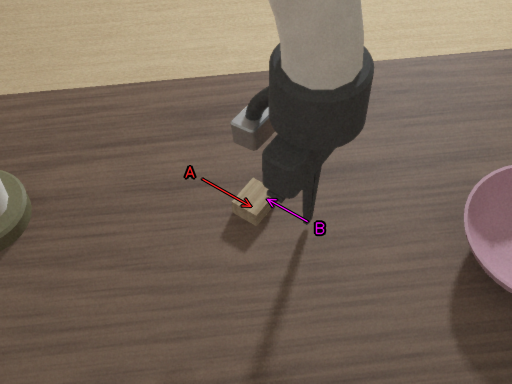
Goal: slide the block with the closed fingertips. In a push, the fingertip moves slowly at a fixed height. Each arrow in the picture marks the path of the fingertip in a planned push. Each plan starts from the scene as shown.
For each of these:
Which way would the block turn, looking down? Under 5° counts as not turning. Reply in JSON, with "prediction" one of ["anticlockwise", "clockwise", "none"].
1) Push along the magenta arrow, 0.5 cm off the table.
{"prediction": "anticlockwise"}
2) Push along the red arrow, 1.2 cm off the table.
{"prediction": "anticlockwise"}
